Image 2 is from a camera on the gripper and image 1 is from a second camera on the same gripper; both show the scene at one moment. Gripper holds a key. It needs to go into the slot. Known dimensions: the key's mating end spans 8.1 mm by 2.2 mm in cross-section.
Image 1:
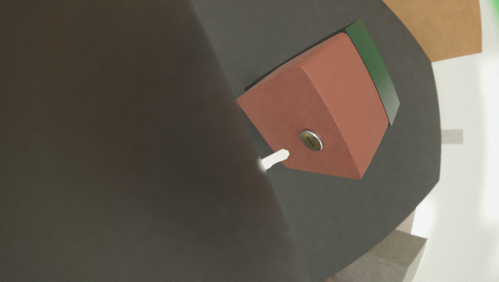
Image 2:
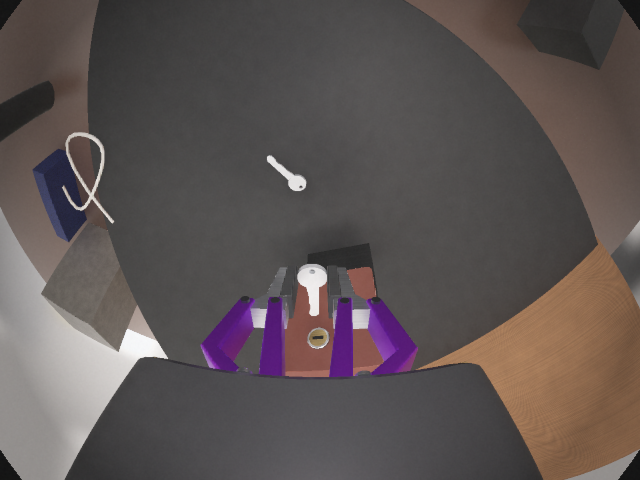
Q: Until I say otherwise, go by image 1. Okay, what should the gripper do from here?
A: Swing the key's rear end 17° right, pivoting on its tip. Turn it 2° clockwise, as seen from its rear end. Shift the key 6.5 mm right and 12.9 mm toward the camera. Then push it straight in.
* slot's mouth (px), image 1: (310, 141)
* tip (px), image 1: (287, 152)
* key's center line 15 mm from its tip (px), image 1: (269, 162)
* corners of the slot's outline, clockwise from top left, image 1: (305, 136), (308, 136), (314, 146), (312, 146)
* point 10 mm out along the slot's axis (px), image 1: (301, 151)
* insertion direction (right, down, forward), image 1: [0.70, -0.65, 0.31]
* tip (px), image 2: (313, 314)
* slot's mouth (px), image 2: (317, 337)
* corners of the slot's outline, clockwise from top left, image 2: (312, 336), (323, 335), (323, 338), (312, 339)
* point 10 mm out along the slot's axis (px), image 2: (314, 332)
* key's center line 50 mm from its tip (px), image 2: (312, 267)
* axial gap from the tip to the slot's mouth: 10.9 mm
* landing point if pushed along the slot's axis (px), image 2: (317, 321)
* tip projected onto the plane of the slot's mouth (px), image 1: (297, 142)
